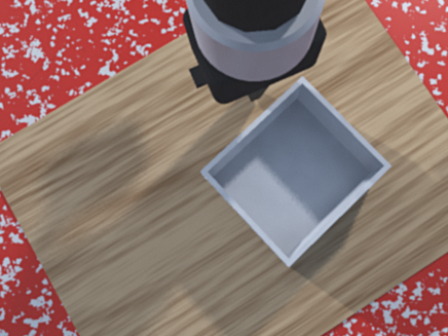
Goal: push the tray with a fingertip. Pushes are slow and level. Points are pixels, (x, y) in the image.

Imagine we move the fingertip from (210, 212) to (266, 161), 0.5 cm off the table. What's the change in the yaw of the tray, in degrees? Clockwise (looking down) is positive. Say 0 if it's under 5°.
27
